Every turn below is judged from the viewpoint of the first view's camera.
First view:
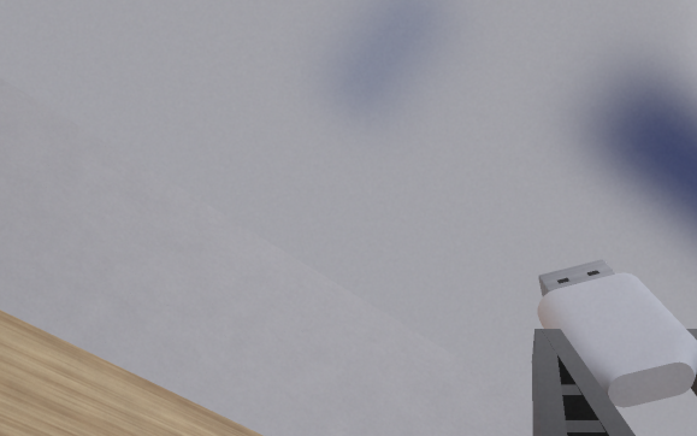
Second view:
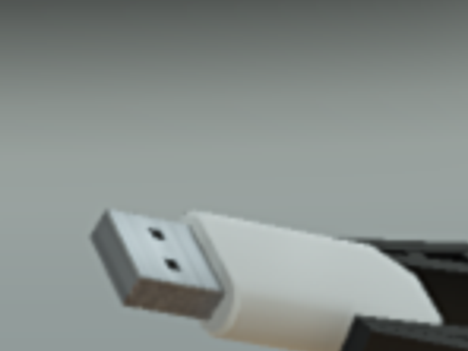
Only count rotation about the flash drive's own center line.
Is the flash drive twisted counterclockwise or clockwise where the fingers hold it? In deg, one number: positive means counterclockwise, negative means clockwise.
15
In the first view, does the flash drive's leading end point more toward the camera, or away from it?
away
